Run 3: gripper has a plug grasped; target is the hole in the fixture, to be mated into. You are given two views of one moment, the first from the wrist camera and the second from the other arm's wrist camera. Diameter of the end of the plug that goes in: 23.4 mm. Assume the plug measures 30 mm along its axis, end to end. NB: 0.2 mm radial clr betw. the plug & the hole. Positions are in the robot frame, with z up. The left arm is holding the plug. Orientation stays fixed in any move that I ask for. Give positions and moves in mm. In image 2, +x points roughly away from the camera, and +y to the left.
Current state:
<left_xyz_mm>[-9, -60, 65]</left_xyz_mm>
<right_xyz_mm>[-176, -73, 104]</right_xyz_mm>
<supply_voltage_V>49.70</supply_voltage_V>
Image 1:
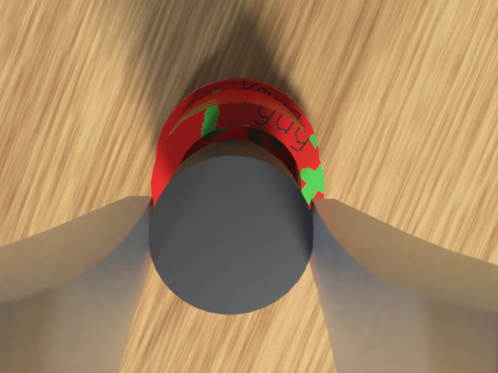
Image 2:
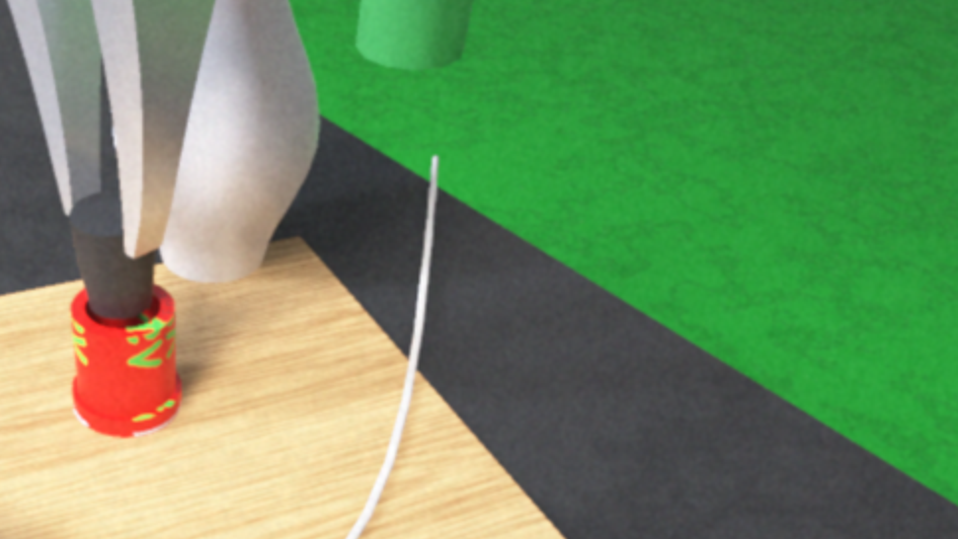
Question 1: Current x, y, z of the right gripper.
[-176, -73, 104]

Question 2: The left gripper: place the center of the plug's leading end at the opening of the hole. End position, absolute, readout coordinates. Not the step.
[-10, -61, 63]

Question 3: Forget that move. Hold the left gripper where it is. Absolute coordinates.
[-9, -60, 65]
